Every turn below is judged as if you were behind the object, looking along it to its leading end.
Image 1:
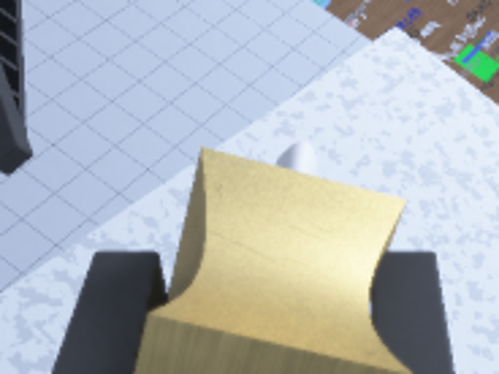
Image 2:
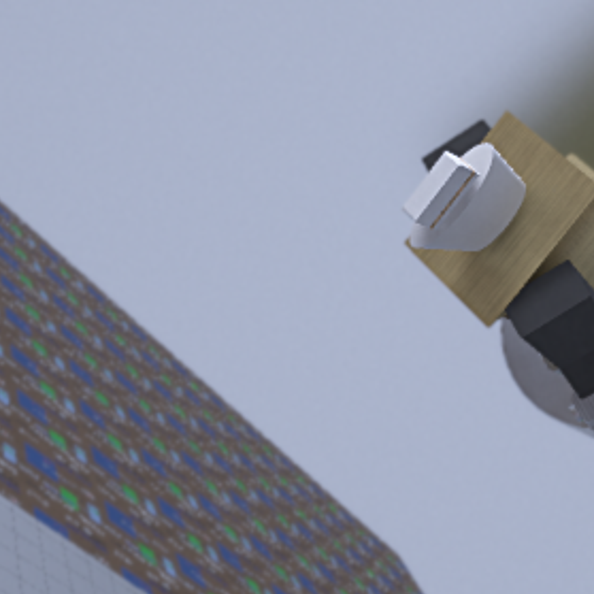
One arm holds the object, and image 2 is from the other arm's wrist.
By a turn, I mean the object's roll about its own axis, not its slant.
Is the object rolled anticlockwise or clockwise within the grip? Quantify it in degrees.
Clockwise, 16.2°
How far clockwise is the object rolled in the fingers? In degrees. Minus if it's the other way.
16.2
